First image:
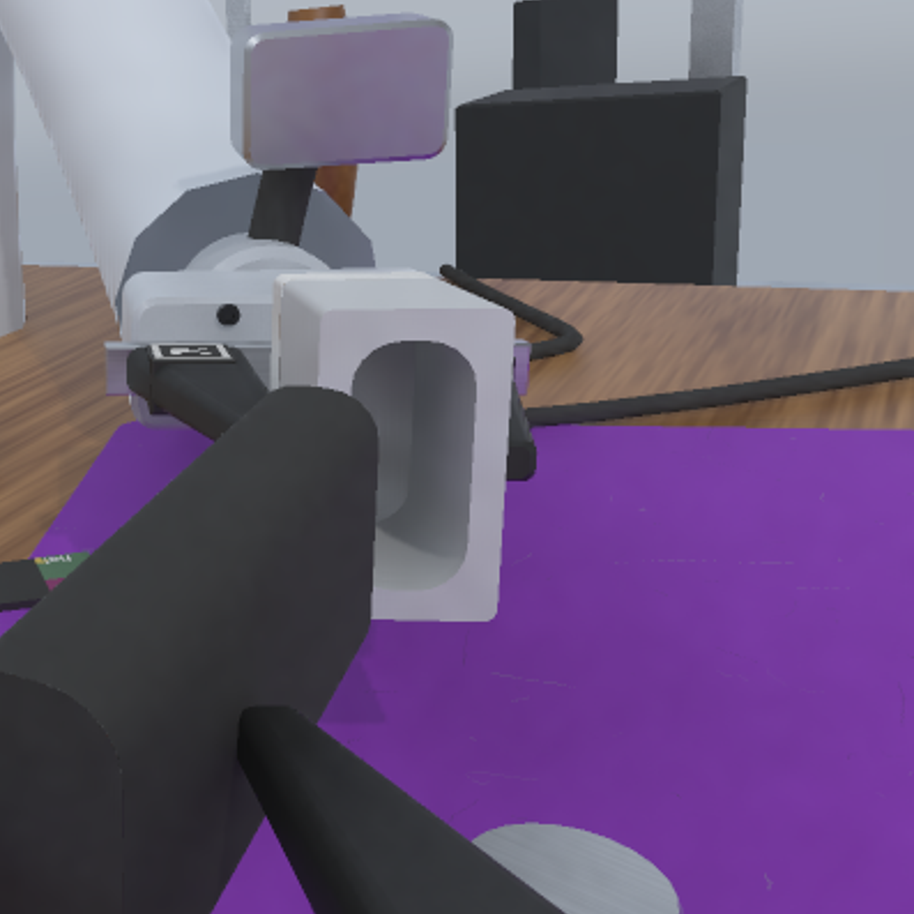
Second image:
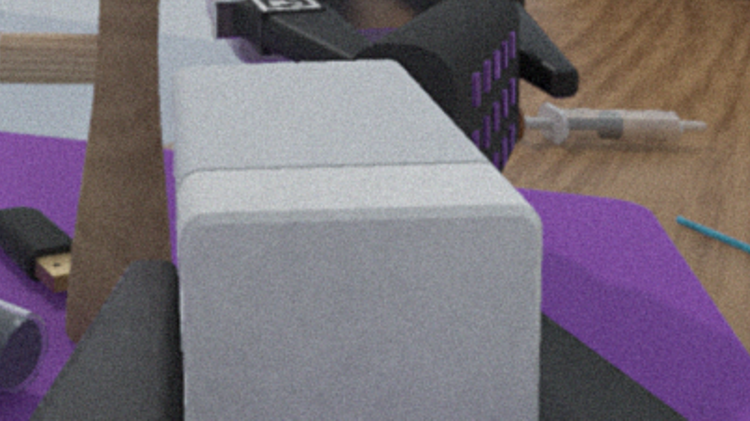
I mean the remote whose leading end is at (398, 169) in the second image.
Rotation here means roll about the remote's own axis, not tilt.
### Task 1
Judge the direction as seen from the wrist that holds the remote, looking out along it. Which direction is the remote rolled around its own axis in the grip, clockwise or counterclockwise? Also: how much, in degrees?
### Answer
2 degrees counterclockwise
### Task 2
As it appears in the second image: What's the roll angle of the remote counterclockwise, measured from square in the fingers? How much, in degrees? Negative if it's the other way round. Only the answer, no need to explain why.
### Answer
-2
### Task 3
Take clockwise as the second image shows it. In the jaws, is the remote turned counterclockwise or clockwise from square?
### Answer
clockwise
